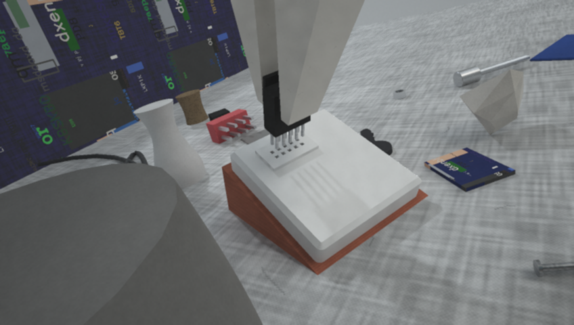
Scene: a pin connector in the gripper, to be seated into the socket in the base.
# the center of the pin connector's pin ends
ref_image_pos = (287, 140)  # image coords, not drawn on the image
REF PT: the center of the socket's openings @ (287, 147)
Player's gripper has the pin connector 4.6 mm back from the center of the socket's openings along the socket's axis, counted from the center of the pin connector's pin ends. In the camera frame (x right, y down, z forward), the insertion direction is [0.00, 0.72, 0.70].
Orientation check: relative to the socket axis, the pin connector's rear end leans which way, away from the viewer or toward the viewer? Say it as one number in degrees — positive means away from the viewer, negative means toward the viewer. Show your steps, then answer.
Leading end at (287, 140)
10 mm back along its center line: (287, 122)
If it were straight, that would be at (287, 122)
The difference has a component of 0.0 px away from the viewer
At about 1.47 px/mm, that's 0.0 / 1.47 = 0.0 mm
Its rear end leans asin(0.0 / 10) = 0° that way
Answer: 0
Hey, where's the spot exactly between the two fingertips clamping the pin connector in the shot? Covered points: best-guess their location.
(287, 108)
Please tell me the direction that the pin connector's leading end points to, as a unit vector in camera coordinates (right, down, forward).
[0.00, 0.72, 0.70]
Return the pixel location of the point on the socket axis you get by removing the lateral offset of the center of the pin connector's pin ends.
(287, 140)
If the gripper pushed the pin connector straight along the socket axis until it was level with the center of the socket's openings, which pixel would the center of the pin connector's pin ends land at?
(287, 147)
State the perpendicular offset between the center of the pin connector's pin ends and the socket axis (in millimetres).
0.1
